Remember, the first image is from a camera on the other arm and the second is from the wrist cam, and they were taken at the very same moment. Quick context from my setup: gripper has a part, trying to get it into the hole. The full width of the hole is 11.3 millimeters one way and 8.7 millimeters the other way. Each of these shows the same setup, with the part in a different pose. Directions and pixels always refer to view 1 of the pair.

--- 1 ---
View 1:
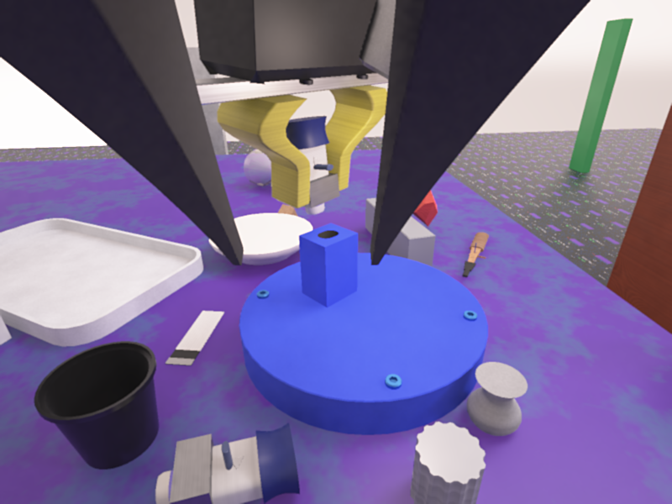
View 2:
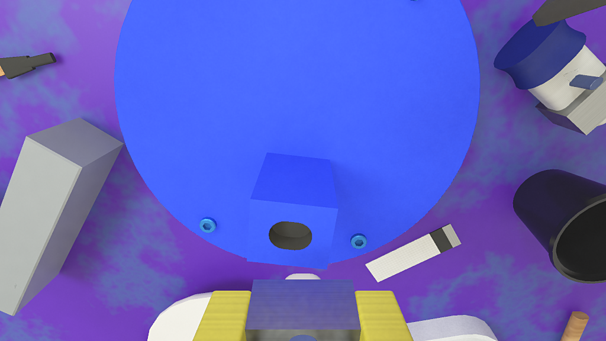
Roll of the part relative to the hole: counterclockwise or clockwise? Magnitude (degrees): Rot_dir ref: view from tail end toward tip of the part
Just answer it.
7 degrees counterclockwise
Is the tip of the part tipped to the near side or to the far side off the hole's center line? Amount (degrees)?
3 degrees to the near side
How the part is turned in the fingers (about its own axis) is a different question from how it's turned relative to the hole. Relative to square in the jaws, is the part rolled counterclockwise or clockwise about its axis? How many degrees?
0 degrees
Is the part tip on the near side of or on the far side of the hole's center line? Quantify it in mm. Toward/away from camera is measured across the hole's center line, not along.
0.6 mm to the far side

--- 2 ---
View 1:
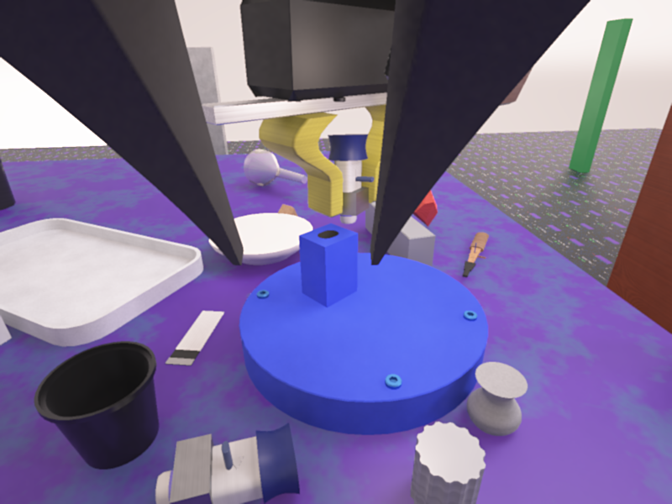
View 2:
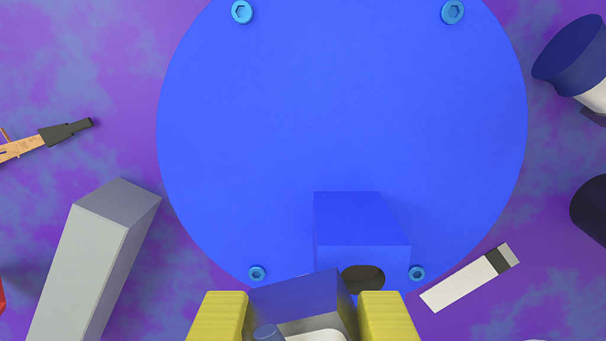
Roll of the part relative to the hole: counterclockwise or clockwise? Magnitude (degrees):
23 degrees counterclockwise
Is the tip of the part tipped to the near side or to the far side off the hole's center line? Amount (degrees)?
8 degrees to the near side
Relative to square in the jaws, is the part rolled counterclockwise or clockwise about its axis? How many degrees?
23 degrees counterclockwise
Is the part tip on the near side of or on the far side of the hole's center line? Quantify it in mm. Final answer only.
8.4 mm to the far side

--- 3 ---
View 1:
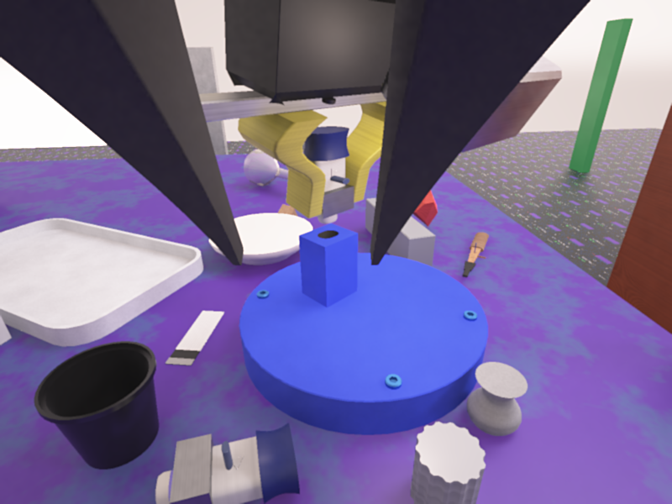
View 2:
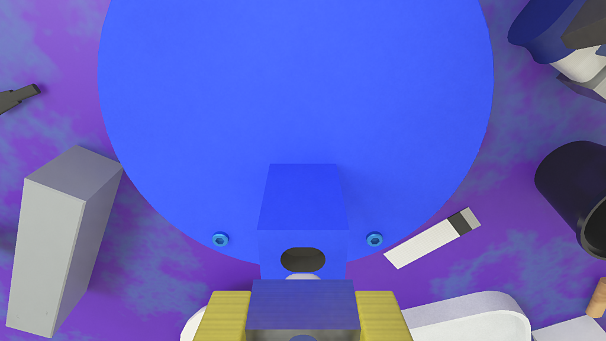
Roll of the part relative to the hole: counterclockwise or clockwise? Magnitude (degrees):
0 degrees
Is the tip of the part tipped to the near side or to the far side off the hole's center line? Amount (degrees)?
0 degrees
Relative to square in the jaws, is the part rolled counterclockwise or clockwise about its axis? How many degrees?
0 degrees
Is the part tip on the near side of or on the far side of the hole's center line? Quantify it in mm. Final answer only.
0.0 mm
